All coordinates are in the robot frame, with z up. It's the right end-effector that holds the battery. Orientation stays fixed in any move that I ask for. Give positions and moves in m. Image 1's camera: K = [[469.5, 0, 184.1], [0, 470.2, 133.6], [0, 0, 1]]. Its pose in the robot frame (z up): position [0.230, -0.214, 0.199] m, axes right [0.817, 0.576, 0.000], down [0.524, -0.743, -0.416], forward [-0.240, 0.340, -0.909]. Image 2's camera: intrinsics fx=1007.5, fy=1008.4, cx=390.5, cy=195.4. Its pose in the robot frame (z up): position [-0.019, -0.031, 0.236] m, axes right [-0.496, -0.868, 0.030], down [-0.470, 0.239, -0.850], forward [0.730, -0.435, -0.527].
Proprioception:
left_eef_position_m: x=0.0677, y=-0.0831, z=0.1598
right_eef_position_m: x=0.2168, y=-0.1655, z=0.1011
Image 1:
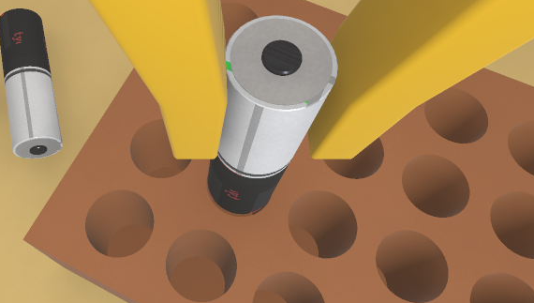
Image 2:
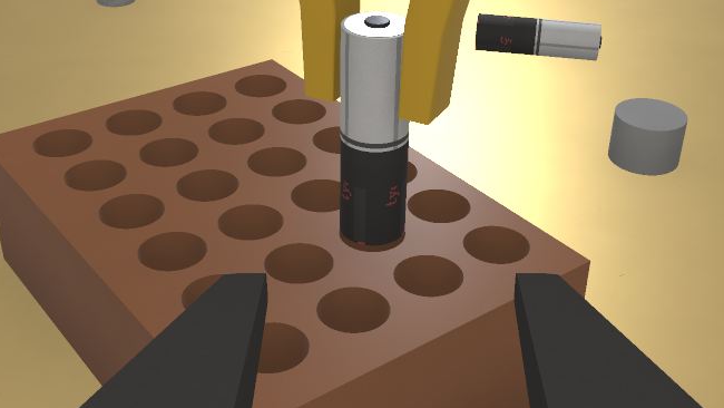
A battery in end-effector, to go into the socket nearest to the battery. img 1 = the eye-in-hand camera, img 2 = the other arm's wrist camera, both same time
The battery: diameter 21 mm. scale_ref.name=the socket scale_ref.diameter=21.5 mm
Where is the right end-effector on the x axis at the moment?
0.2168
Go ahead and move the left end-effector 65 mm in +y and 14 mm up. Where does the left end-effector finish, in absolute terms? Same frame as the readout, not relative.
x=0.0677, y=-0.0181, z=0.1738
